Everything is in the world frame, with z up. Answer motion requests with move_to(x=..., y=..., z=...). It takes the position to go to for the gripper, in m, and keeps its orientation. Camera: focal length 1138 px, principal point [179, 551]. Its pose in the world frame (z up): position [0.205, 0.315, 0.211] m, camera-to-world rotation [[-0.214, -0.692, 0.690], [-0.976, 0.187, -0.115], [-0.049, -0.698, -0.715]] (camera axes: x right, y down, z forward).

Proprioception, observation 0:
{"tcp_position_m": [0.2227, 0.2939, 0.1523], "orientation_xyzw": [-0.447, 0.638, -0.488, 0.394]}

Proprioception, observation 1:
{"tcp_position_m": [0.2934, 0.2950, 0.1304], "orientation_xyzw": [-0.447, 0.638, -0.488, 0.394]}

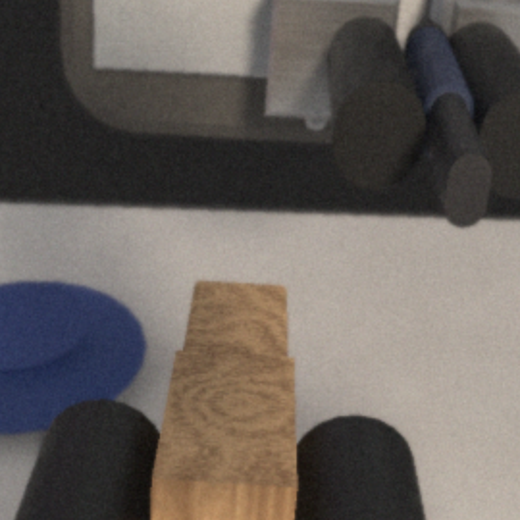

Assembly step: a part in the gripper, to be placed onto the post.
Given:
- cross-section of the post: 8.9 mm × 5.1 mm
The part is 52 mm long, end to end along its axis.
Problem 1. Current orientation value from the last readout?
[-0.447, 0.638, -0.488, 0.394]
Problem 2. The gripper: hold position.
move_to(x=0.2934, y=0.2950, z=0.1304)
